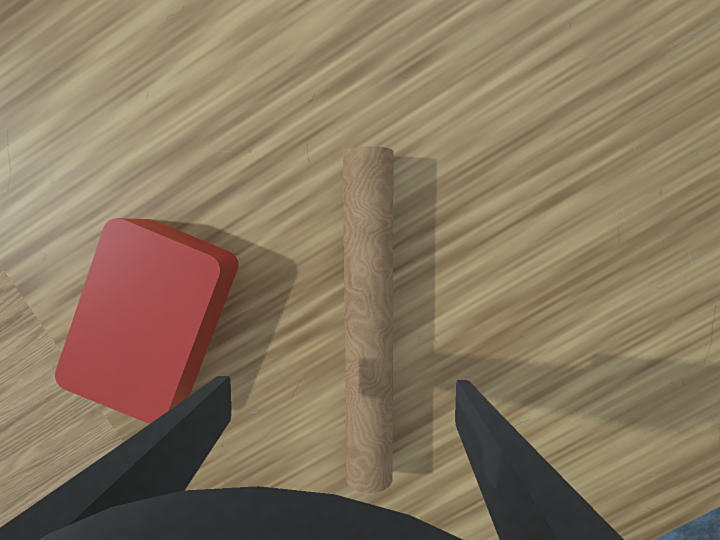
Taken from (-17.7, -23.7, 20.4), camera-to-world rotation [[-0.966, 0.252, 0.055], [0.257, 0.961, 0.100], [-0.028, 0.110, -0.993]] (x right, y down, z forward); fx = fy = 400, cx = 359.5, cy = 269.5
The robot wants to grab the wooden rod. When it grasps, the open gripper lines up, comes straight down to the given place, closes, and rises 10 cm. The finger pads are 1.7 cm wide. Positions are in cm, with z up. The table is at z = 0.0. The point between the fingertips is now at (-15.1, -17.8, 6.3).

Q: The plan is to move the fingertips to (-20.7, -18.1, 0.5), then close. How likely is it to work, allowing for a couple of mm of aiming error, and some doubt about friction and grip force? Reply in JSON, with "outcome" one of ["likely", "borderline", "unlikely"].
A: {"outcome": "unlikely"}

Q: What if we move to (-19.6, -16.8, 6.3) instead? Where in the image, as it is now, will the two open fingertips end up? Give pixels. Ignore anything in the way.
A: (355, 393) and (583, 397)

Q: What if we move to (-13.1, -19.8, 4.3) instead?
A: (187, 342) and (386, 345)
